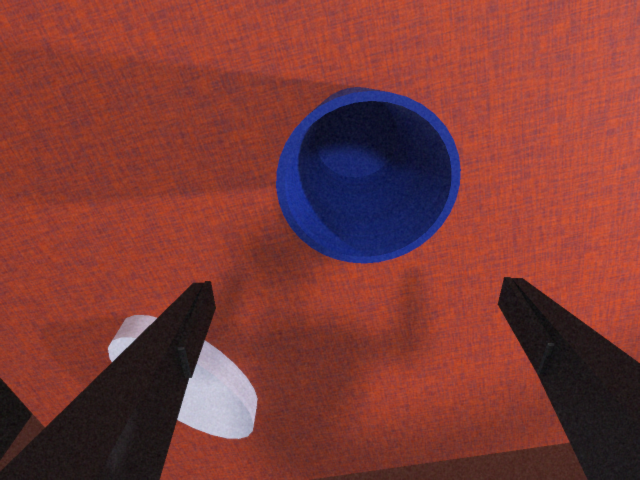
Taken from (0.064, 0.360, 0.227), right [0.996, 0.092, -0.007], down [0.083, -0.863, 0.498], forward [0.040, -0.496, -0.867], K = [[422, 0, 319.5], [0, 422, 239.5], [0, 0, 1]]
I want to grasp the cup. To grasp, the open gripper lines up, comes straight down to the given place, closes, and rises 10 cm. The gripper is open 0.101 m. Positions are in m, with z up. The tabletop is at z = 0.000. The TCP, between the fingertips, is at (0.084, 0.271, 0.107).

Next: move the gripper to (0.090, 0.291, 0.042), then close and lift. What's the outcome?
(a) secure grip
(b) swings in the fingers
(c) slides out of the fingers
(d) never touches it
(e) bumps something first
a

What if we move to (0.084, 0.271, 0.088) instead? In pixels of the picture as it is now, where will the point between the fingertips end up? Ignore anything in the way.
(352, 262)

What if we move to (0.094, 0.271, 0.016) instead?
(362, 191)
